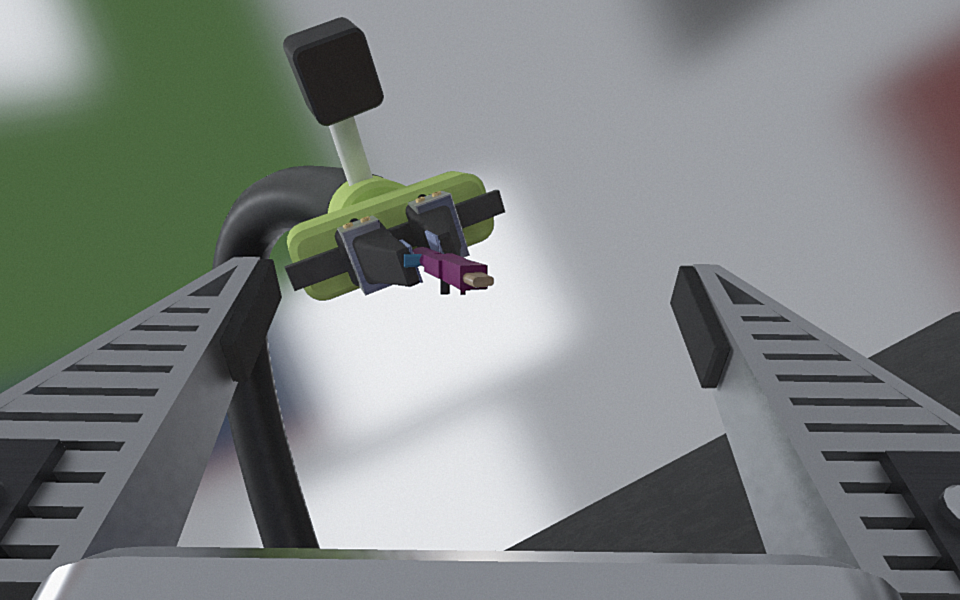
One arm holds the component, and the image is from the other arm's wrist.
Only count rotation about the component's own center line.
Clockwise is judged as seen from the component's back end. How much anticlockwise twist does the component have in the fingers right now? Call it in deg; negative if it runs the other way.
+19

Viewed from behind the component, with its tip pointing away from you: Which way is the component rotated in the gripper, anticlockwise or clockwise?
Anticlockwise

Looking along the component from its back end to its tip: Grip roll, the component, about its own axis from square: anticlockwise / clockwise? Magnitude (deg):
19° anticlockwise

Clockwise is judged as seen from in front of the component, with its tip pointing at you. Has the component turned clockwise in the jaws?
Yes
